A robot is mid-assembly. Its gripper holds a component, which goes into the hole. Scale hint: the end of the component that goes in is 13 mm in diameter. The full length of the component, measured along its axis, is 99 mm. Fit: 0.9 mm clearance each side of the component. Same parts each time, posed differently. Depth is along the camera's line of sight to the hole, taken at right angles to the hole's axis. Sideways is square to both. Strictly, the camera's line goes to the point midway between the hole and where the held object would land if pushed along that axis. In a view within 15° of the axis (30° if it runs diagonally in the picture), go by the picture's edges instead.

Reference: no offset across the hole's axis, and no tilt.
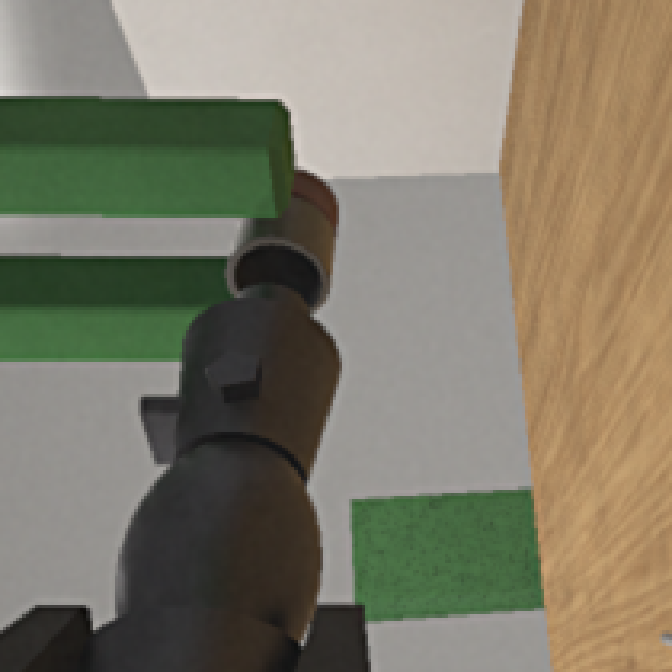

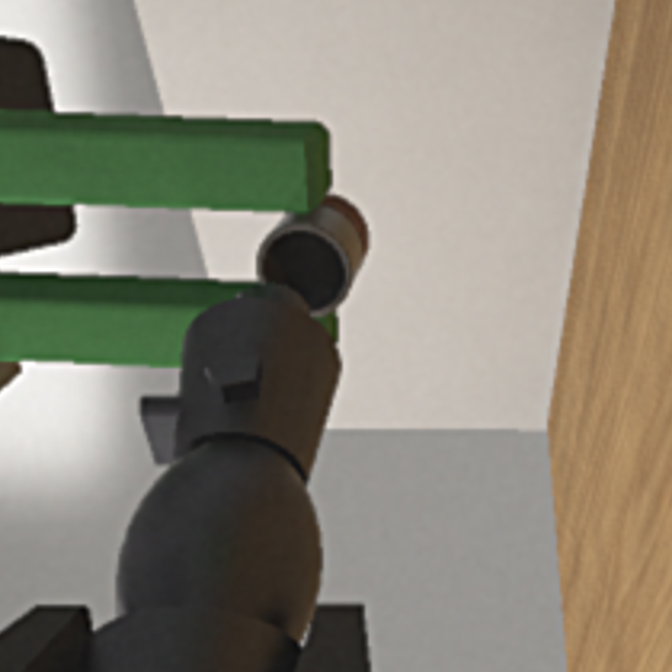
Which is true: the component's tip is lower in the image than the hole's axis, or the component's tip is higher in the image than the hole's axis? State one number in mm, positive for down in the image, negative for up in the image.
2
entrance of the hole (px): [303, 271]

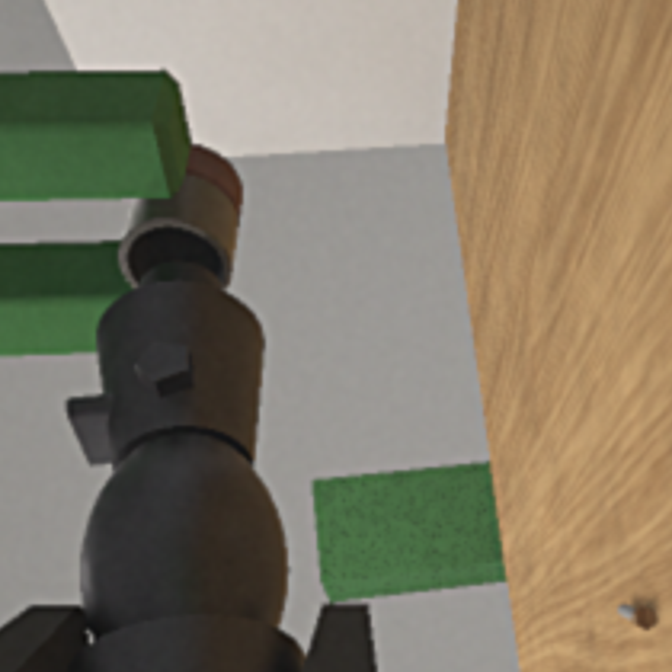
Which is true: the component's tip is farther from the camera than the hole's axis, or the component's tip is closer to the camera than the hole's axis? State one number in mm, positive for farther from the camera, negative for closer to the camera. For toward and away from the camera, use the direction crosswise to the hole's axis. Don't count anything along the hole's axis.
1
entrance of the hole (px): [176, 266]
